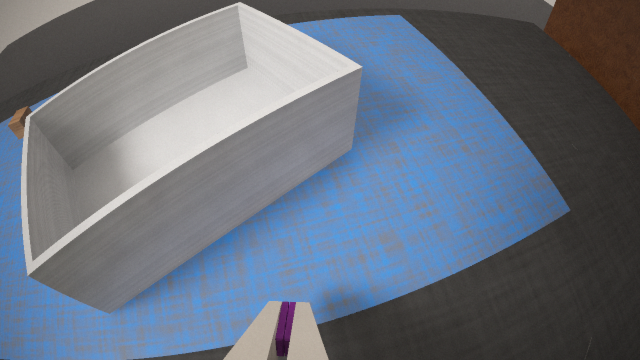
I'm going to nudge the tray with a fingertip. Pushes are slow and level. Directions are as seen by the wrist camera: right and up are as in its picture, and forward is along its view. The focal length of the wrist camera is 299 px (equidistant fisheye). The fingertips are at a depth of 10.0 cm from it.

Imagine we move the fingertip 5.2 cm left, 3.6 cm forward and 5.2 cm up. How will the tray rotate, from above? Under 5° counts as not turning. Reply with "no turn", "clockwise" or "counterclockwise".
no turn

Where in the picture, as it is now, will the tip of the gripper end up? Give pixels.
(191, 168)

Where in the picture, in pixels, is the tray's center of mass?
(175, 137)

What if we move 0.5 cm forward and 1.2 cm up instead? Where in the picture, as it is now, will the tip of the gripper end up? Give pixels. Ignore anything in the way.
(290, 275)

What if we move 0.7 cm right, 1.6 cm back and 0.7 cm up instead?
(307, 312)
